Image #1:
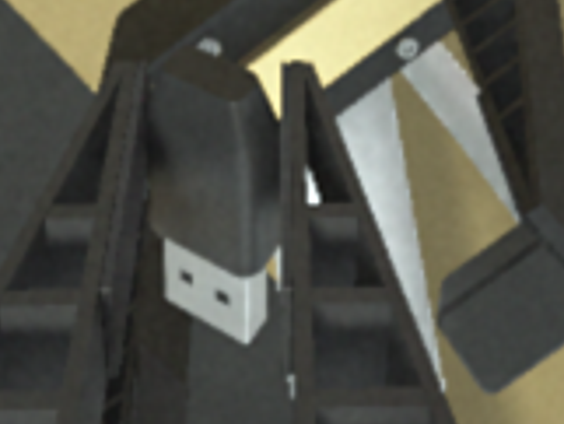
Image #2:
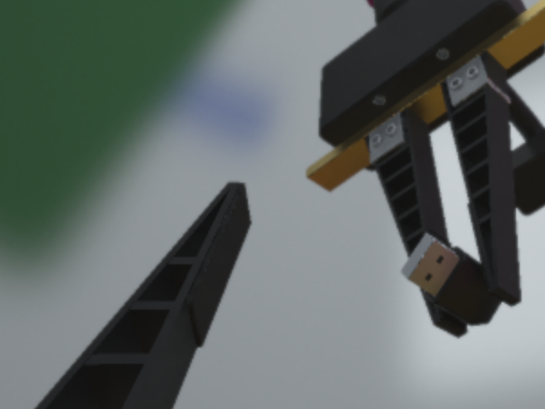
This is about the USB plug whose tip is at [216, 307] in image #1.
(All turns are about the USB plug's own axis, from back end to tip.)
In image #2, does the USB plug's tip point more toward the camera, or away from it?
Toward

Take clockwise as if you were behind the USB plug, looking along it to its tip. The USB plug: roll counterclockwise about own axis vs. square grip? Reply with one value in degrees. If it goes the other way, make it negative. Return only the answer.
-32

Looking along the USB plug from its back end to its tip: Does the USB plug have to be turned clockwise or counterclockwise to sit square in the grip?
Counterclockwise
